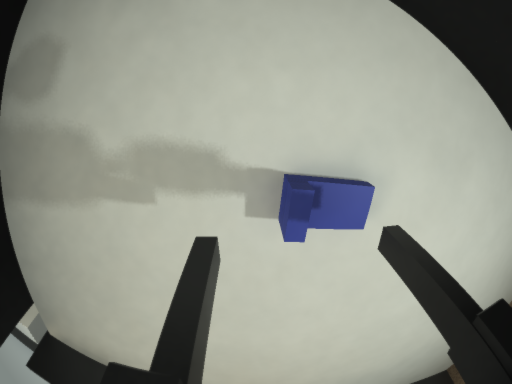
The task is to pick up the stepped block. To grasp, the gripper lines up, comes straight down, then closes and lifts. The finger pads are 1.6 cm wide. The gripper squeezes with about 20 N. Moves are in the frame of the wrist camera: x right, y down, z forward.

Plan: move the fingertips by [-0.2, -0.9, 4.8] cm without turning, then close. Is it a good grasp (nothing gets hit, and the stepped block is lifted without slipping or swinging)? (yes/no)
yes

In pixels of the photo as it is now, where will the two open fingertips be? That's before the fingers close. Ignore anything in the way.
[226, 221] and [348, 216]

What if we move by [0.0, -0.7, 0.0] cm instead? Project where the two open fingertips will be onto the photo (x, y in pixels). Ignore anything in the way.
[218, 235] and [380, 225]

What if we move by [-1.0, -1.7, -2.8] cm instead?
[184, 224] and [393, 215]

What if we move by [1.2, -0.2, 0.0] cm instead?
[241, 245] and [395, 233]

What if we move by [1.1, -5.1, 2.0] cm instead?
[241, 161] and [379, 160]

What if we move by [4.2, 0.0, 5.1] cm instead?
[284, 232] and [390, 223]

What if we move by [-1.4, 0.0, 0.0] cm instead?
[194, 247] and [360, 239]

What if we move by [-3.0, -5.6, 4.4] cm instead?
[189, 159] and [316, 155]
